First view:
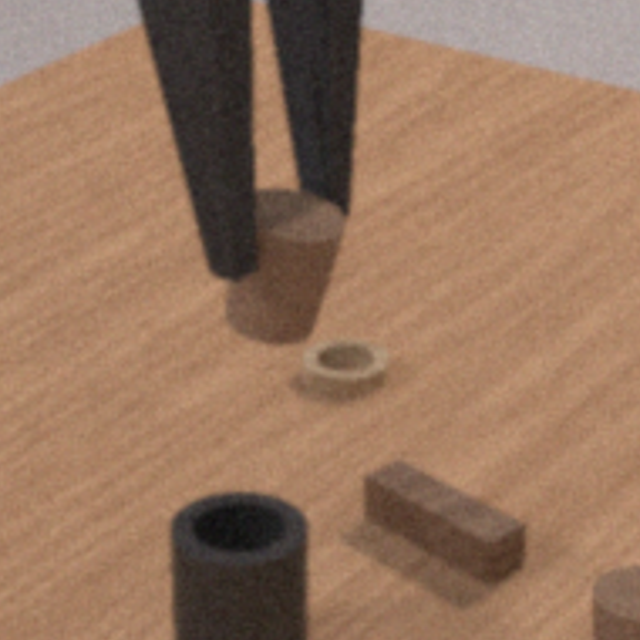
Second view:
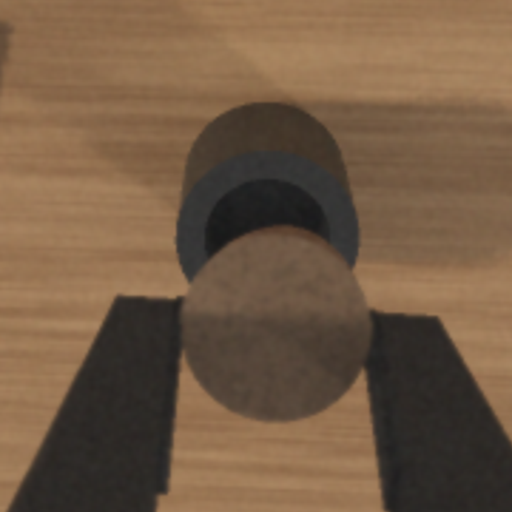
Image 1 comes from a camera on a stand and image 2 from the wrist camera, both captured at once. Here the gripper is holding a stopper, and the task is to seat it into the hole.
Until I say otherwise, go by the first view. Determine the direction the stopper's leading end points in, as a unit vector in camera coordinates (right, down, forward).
[-0.18, 0.82, 0.54]
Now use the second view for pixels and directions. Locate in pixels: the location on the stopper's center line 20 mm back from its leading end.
(276, 322)
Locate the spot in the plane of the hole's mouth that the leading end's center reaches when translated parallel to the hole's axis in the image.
(274, 185)
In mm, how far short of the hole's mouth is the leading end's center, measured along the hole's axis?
52.0 mm
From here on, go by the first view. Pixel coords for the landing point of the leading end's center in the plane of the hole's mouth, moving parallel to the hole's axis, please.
(270, 542)
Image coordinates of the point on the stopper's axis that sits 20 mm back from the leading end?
(287, 235)
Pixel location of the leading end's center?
(268, 322)
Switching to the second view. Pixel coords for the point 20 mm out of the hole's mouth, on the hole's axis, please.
(268, 280)
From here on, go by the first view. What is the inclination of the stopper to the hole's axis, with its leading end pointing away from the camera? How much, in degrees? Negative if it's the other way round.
4
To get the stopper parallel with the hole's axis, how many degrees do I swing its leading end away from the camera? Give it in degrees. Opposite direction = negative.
-4
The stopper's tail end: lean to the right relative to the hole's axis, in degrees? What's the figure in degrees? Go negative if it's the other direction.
11
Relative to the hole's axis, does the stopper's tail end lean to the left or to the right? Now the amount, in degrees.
right, 11 degrees
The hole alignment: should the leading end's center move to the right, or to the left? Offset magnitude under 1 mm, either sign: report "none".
left
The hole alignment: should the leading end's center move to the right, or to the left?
left
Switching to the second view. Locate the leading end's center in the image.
(282, 295)
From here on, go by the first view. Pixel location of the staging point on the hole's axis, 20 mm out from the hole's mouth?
(237, 445)
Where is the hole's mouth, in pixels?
(239, 527)
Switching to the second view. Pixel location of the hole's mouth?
(267, 239)
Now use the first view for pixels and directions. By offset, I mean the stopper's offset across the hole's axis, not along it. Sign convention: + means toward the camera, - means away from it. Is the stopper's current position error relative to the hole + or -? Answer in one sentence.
The error is +.
